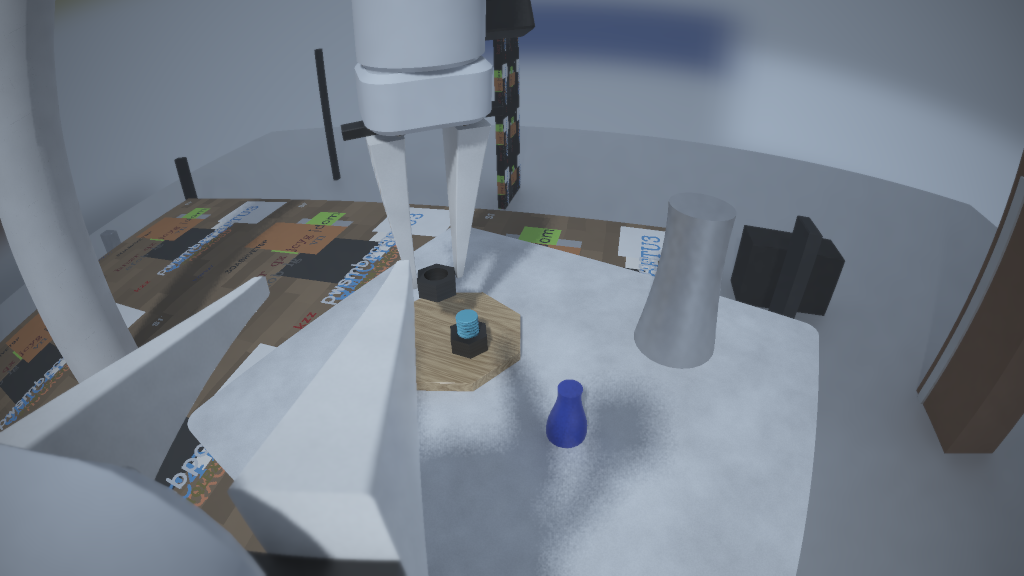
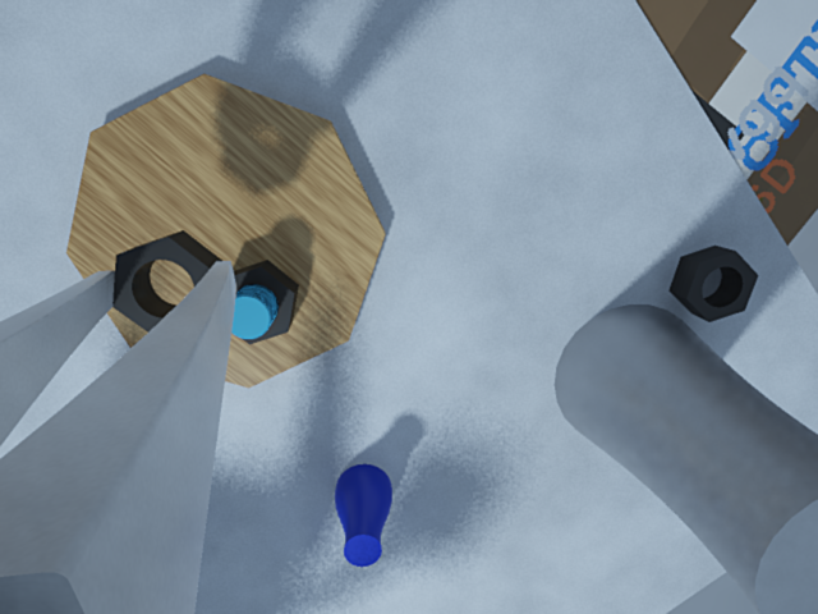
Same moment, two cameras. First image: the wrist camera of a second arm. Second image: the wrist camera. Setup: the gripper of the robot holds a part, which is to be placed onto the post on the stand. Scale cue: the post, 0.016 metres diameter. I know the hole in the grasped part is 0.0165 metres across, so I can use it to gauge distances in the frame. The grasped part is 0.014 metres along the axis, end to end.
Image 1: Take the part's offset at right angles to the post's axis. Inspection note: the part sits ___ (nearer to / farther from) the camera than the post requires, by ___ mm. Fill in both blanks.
Farther from, 14.2 mm
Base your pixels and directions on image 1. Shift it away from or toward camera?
Toward
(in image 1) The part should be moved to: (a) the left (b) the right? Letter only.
b
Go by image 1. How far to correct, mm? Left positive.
-18.0 mm
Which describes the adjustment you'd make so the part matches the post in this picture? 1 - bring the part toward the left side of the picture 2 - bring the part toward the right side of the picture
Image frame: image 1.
2
